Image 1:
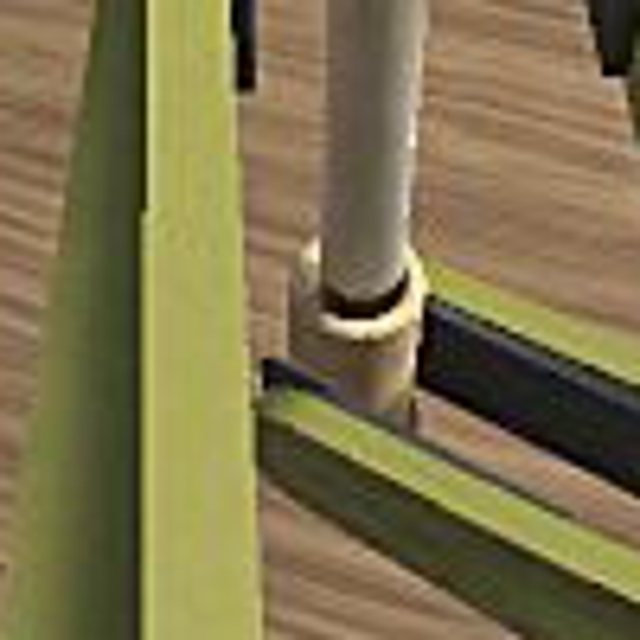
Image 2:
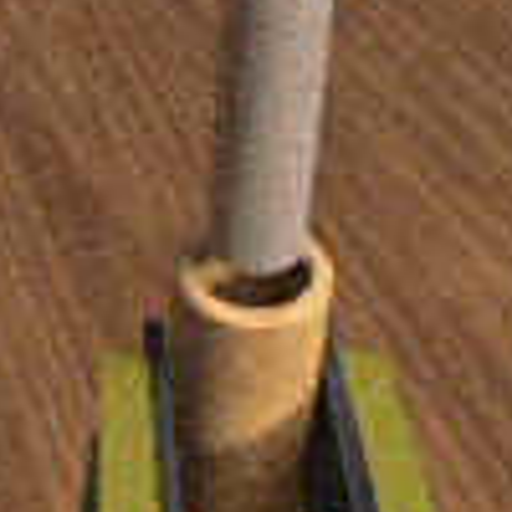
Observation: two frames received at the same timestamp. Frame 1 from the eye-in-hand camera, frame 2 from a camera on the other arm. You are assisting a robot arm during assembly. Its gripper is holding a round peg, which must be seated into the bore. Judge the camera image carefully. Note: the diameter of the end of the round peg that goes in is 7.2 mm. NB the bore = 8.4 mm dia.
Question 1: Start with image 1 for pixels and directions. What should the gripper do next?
It's lined up and straight, so guide it straight in.
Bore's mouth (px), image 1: [357, 278]
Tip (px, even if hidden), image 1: [360, 269]
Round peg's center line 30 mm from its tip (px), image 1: [374, 42]
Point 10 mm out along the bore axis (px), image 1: [363, 211]
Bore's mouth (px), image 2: [253, 267]
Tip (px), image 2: [253, 249]
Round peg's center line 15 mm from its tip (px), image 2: [268, 77]
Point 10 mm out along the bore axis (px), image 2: [264, 159]
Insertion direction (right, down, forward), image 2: [0.01, 0.65, 0.76]
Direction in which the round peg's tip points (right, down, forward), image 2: [0.02, 0.66, 0.75]
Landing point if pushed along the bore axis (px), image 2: [251, 270]
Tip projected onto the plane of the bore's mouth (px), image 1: [359, 282]
